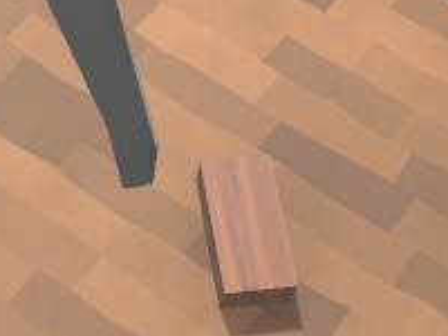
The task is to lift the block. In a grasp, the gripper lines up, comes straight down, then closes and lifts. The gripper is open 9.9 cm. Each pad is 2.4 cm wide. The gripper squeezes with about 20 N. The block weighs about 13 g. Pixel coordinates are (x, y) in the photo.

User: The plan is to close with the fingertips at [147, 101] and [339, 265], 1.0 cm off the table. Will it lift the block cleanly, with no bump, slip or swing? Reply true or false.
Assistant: true
